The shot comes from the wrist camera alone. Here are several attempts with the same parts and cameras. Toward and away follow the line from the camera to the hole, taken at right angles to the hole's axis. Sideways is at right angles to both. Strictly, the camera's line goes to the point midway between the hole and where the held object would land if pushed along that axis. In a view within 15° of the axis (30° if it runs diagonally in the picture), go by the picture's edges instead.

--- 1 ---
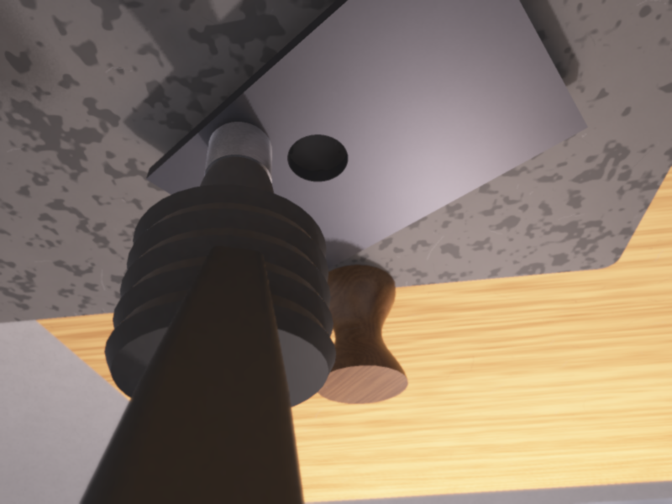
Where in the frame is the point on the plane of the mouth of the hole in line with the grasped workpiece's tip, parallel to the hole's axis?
(240,145)

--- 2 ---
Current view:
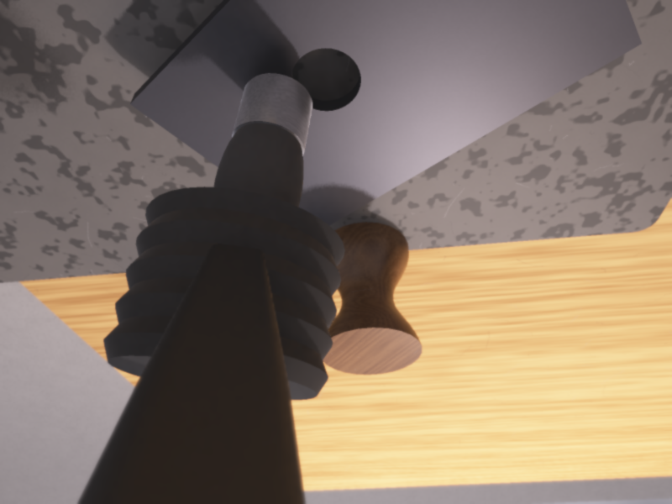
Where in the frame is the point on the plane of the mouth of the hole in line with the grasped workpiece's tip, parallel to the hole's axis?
(279,88)

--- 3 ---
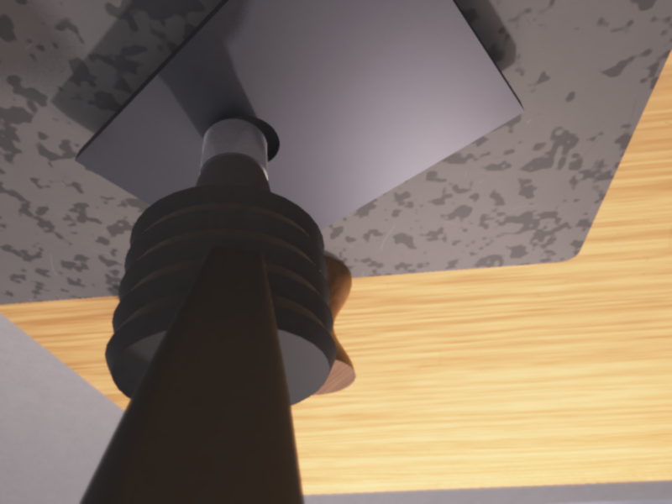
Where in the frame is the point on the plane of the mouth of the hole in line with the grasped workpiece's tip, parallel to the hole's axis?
(236,139)

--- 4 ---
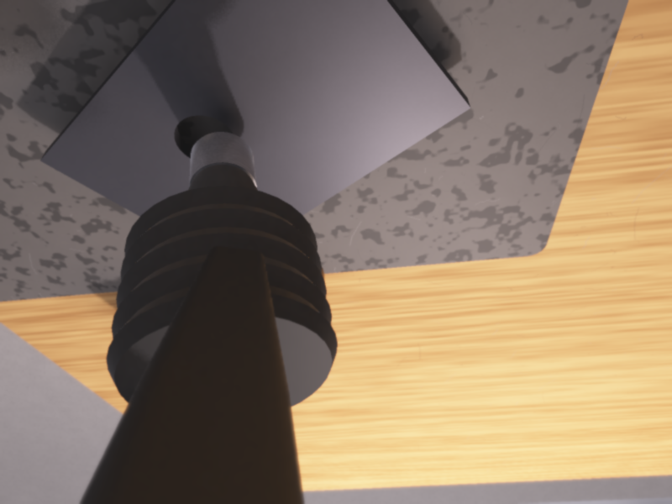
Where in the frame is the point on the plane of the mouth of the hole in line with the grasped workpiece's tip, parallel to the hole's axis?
(225,141)

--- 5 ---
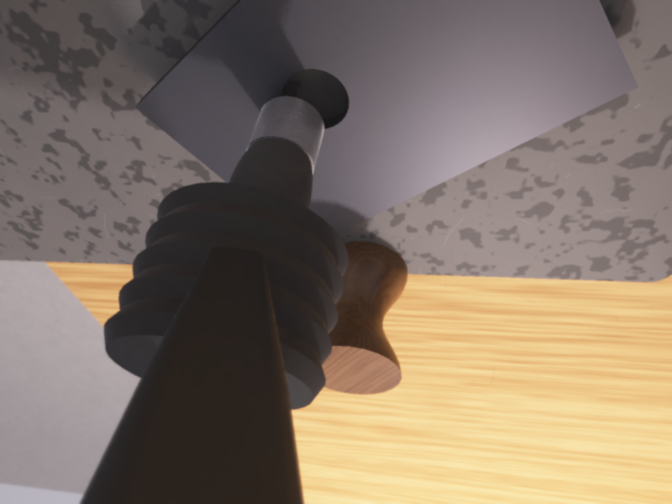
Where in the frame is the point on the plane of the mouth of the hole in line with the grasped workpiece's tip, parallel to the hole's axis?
(295,114)

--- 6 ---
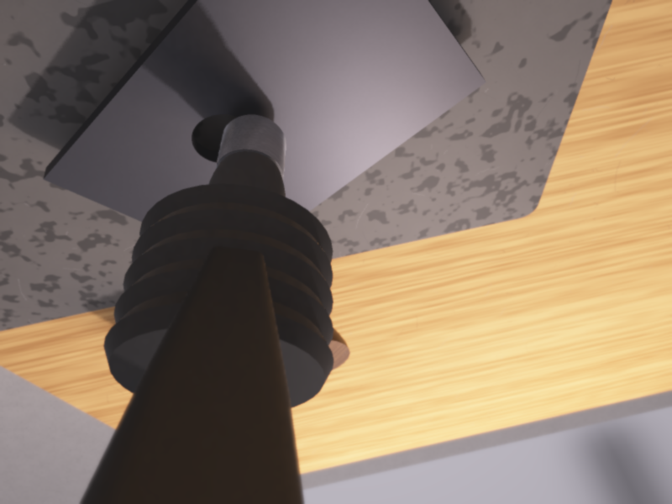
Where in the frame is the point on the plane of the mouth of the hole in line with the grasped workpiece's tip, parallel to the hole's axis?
(253,131)

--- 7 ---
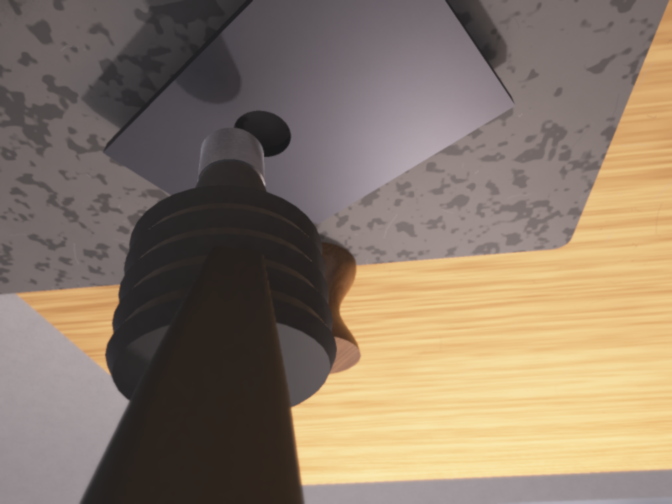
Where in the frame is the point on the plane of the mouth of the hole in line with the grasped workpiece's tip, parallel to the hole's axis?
(238,122)

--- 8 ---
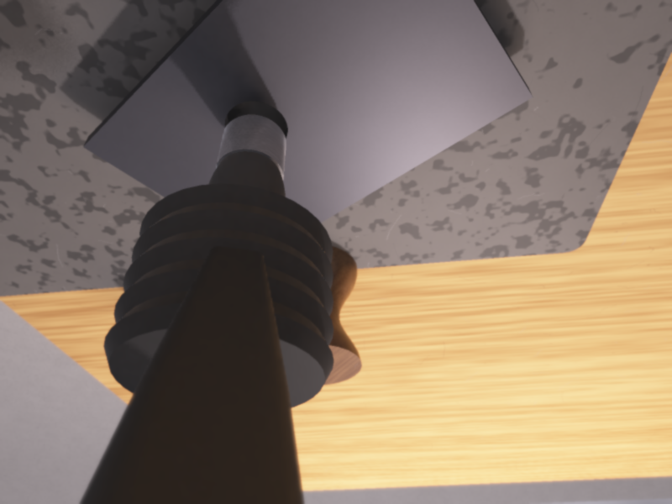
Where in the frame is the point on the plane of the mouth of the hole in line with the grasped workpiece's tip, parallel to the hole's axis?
(256,128)
